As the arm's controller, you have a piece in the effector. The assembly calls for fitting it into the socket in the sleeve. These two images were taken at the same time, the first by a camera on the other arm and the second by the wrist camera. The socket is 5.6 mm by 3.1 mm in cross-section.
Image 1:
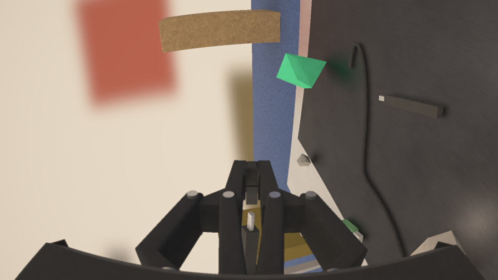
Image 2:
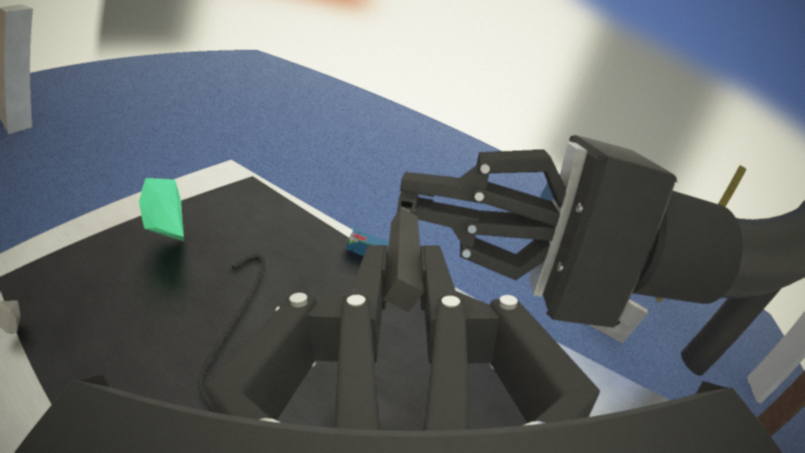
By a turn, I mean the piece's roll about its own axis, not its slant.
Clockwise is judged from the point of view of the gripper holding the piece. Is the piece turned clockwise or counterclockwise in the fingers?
Clockwise
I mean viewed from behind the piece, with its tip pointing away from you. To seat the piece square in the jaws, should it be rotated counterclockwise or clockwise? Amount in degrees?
30 deg counterclockwise
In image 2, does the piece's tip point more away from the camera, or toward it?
Away
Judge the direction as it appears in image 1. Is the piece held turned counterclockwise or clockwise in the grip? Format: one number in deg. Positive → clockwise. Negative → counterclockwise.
-30
